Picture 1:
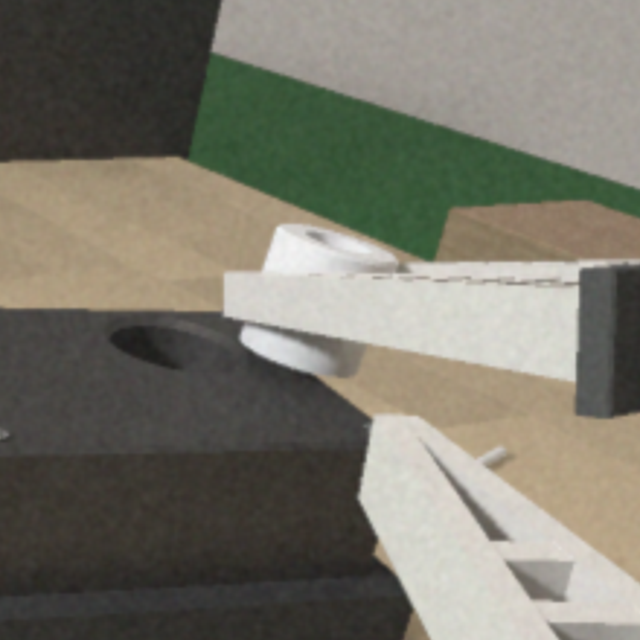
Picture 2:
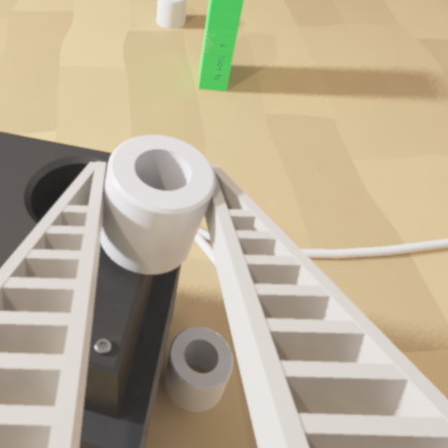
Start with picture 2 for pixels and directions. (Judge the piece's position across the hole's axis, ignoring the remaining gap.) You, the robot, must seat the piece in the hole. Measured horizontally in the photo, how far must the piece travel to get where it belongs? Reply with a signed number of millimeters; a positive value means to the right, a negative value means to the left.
-22.2 mm

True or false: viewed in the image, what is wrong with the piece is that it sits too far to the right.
True

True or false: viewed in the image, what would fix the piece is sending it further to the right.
False

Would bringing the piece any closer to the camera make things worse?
Yes

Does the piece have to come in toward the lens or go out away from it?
out

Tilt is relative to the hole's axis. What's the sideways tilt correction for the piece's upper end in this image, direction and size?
Left, 7°
